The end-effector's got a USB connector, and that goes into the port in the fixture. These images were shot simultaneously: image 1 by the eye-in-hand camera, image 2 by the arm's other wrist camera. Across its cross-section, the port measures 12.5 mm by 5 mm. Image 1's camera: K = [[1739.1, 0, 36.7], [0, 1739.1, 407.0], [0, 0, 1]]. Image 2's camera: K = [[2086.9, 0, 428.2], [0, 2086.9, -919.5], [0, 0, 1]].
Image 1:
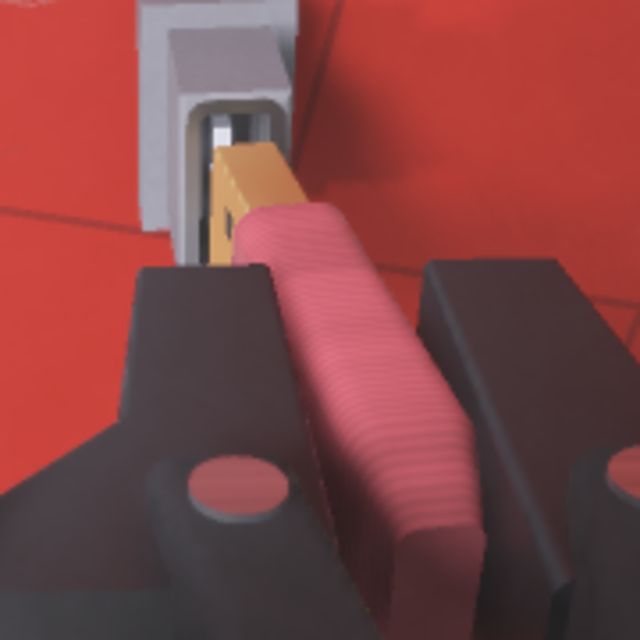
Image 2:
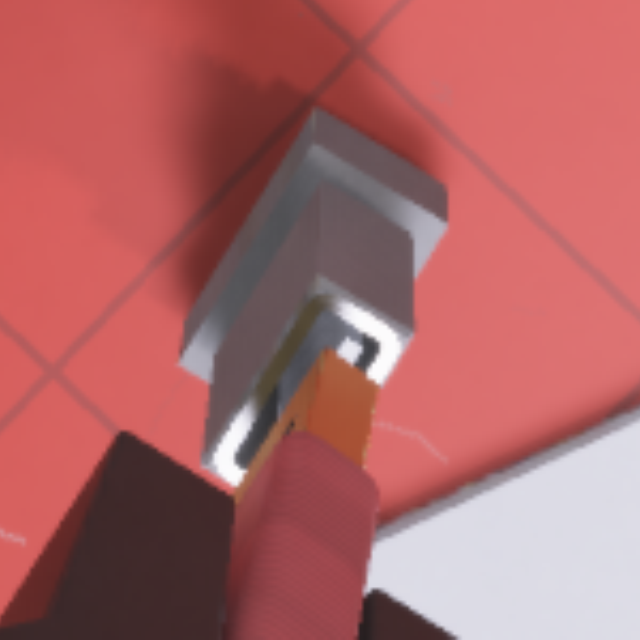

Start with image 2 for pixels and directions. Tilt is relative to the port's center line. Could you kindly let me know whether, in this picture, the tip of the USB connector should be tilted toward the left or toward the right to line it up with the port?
The tip should be tilted toward the left.

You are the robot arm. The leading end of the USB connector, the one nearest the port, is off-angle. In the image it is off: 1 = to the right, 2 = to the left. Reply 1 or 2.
1

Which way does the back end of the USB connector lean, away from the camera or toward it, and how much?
Toward the camera, 3 degrees.

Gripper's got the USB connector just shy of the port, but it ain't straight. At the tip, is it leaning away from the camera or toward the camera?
Away

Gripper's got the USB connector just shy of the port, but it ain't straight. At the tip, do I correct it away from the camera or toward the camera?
Toward
